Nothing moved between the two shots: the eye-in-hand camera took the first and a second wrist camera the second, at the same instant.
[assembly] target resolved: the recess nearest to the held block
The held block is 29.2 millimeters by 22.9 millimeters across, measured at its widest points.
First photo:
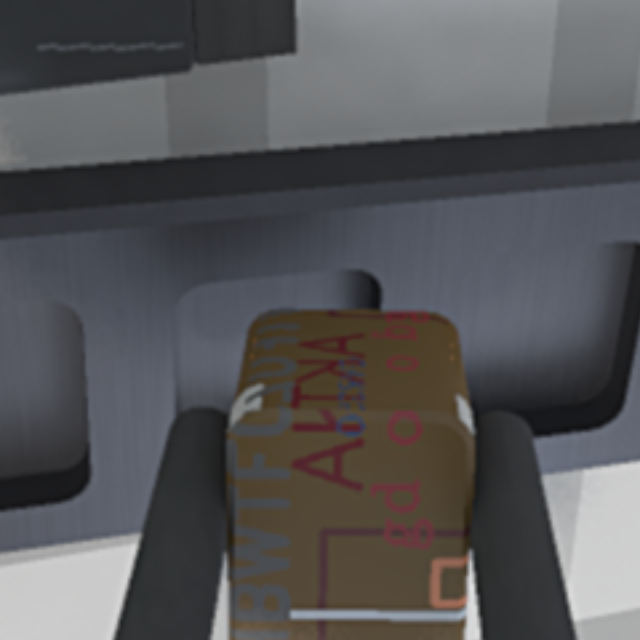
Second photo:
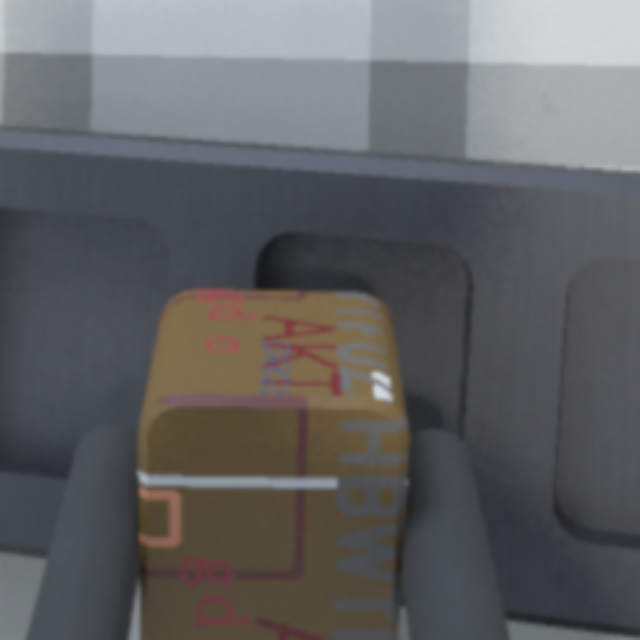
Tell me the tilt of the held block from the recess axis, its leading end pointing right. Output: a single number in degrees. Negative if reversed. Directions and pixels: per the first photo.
+10
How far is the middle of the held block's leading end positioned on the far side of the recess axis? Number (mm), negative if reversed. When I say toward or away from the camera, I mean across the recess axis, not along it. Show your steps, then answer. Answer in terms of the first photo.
The first photo: leading end at (351, 429), recess at (277, 379)
The second photo: leading end at (274, 421), recess at (356, 376)
Let g be the gap along the axis, d the offset away from the first photo's camera, and s the offset to the right in the first photo
s ≈ 6.3 mm
In the first photo it looks 7.4 mm out along the axis: 0.68 g + 0.74 d - 0.02 s = 7.4
In the second photo it looks 9.0 mm out along the axis: 0.28 g - 0.56 d + 0.78 s = 9.0
Solving: g = 12.3 mm, d = -1.1 mm
Answer: -1.1
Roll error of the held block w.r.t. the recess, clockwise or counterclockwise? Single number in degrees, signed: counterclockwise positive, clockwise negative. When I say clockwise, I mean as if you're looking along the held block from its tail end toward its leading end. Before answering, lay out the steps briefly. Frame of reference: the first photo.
Across its leading end, its midline runs from (253, 427) to (448, 430)
Matched to the recess, that would run from (253, 427) to (448, 431)
So it's rolled about 0°
Answer: 0
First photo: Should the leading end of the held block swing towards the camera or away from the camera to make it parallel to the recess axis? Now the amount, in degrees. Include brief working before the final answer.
Leading end at (351, 429)
20 mm back along its center line: (349, 532)
If it were straight, that would be at (397, 569)
The difference has a component of 40.5 px towards the camera
At about 6.89 px/mm, that's 40.5 / 6.89 = 5.9 mm
Its tail end leans asin(5.9 / 20) = 17° that way, so its leading end points away from the camera
Answer: Towards, 17°
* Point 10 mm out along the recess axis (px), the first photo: (293, 439)
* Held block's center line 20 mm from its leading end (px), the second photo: (272, 529)
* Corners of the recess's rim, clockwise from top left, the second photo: (257, 228), (476, 247), (458, 527), (242, 501)
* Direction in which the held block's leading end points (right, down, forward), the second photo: [-0.02, -0.30, 0.95]
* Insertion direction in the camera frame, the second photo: [0.21, -0.04, 0.98]
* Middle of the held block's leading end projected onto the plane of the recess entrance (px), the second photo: (302, 395)
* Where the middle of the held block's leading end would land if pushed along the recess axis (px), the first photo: (327, 356)
